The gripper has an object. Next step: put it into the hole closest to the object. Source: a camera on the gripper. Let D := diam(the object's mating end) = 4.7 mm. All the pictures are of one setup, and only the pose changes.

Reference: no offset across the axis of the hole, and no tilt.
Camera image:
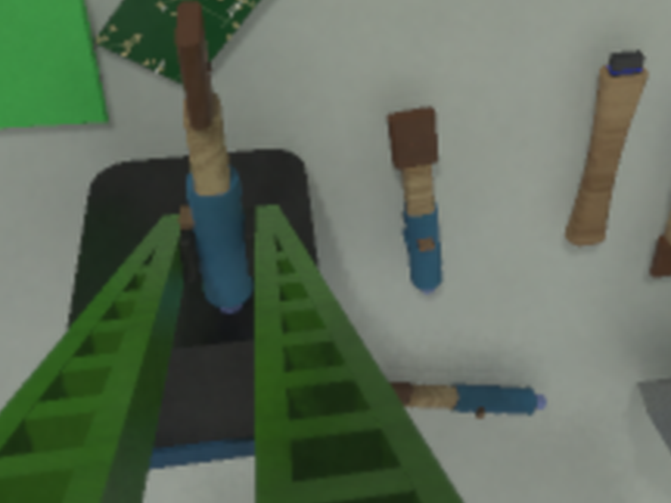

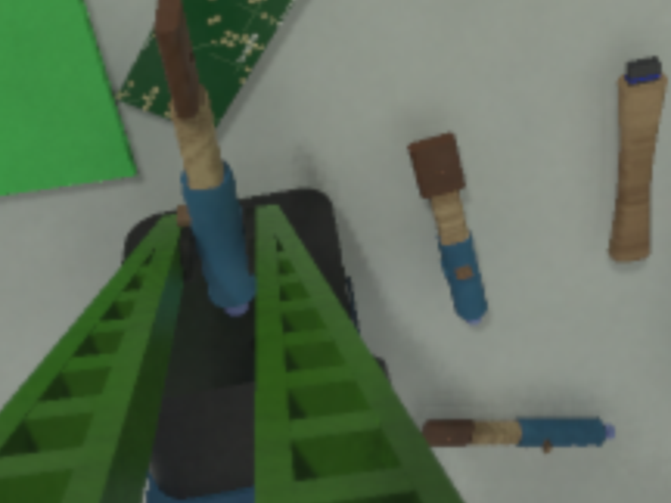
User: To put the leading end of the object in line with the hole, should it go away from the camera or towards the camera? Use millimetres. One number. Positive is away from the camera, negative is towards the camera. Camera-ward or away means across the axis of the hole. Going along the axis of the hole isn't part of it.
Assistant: -4
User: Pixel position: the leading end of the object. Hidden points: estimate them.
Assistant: (237, 305)
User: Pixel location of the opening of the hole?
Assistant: (263, 342)

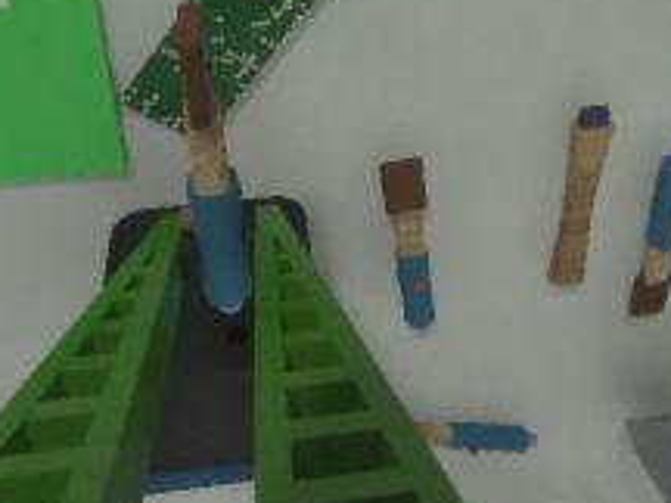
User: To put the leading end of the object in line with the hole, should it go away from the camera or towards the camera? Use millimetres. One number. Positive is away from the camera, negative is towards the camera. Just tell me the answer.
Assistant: 8
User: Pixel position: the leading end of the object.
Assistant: (231, 303)
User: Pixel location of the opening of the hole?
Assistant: (238, 335)

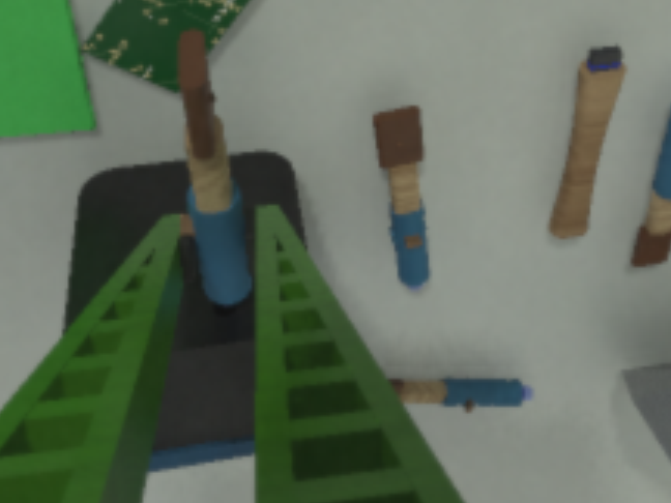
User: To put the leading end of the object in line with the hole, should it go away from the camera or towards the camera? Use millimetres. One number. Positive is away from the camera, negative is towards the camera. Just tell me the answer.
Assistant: -1
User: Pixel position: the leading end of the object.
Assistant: (230, 295)
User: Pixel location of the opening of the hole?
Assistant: (225, 305)

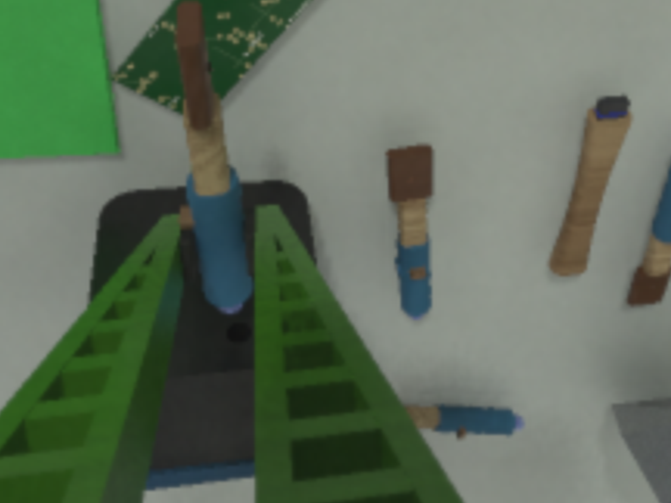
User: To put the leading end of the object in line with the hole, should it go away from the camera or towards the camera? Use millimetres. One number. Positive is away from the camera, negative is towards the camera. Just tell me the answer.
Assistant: 1
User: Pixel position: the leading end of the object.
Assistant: (231, 303)
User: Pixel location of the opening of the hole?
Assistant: (239, 332)

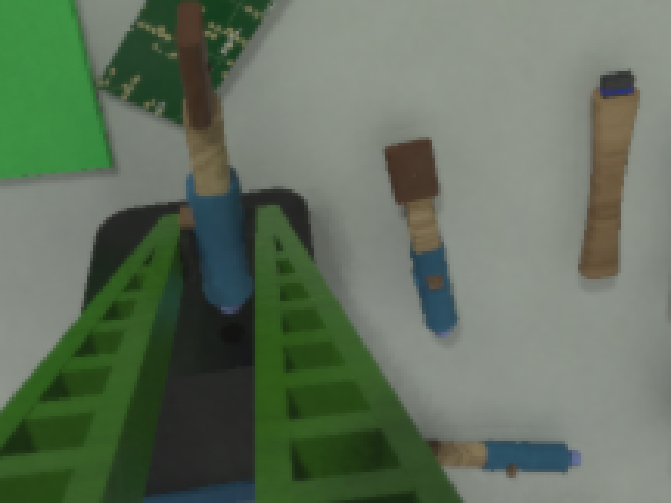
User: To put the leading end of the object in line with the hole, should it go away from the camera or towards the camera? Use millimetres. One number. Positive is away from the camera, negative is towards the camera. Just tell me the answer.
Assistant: -2
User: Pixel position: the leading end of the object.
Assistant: (231, 303)
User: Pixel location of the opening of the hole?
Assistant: (232, 333)

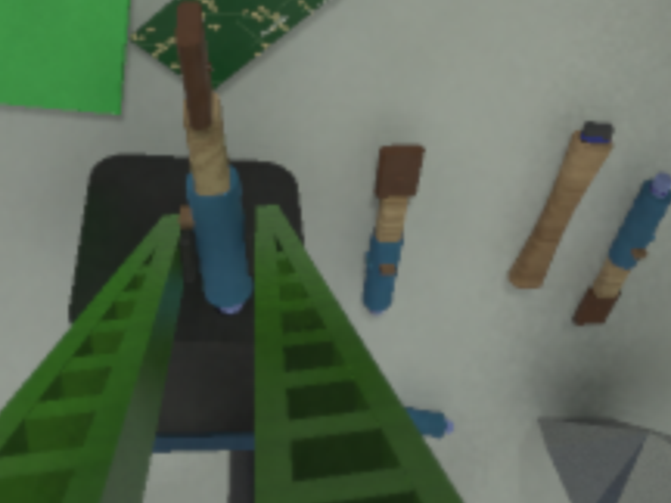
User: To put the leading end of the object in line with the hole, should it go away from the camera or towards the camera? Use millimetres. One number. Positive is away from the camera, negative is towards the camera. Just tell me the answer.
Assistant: 5
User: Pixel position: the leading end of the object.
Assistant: (231, 303)
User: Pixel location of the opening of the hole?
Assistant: (226, 305)

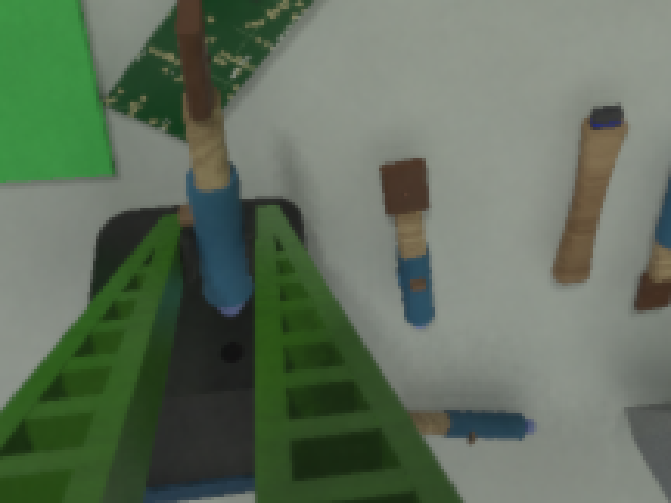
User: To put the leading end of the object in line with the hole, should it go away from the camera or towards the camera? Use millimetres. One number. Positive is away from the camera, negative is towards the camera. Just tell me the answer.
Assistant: 1
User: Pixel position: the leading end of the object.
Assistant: (231, 305)
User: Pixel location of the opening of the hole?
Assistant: (232, 352)
